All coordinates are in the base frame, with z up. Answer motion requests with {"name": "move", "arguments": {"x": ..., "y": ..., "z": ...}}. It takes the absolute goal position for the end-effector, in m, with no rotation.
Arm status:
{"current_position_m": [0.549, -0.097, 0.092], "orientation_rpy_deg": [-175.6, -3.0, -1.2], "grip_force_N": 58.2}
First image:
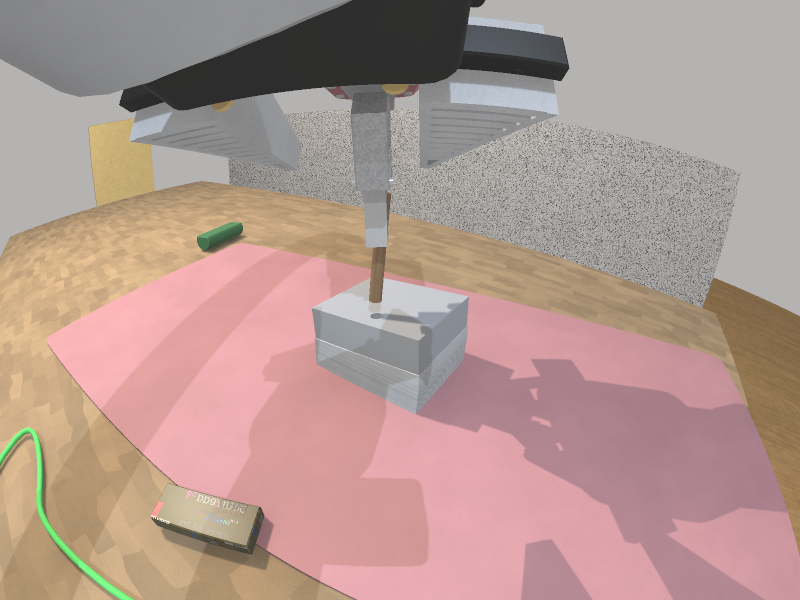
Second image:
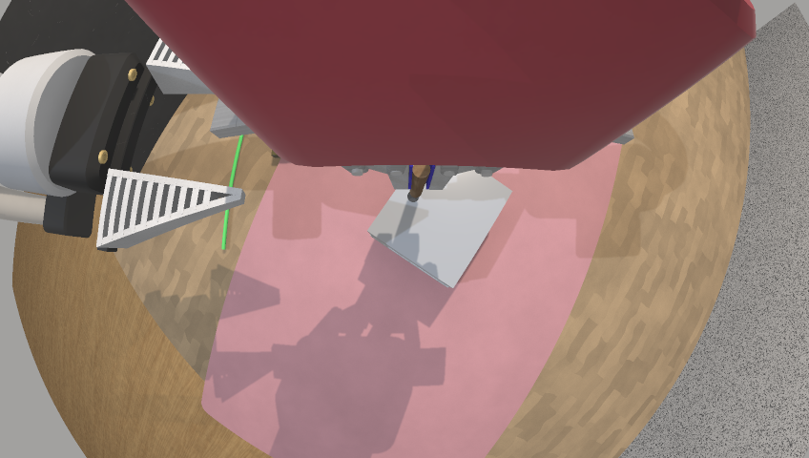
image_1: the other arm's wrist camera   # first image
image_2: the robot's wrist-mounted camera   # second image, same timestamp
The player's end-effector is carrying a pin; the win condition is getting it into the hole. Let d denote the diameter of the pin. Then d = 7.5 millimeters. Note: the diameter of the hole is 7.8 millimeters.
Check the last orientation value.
[-175.6, -3.0, -1.2]

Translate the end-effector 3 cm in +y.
{"name": "move", "arguments": {"x": 0.549, "y": -0.067, "z": 0.092}}
